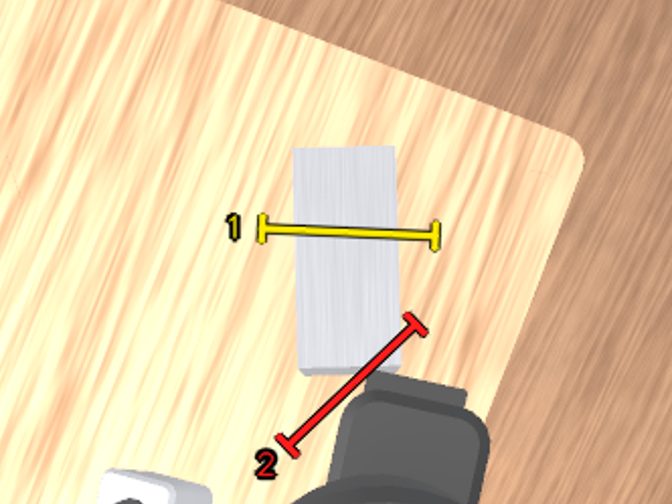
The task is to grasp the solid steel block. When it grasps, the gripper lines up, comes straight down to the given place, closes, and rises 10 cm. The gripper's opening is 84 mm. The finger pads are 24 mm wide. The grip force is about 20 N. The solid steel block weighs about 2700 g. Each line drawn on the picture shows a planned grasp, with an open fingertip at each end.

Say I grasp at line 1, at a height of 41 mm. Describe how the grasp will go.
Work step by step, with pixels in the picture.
Open fingertips: [262, 228] and [435, 236]
Way in: clear.
The fingers overlap it by 32 mm from their tips.
Width at the pads: 48 mm
Once gripped, the pads press on it head-on.
Weight: about 2700 g
Center of mass: [347, 268], 17 mm horizontally from the middle of where it's gripped
That's more twist than the pads can resist.
Answer: It swings in the fingers, since they grip too far from its center of mass.
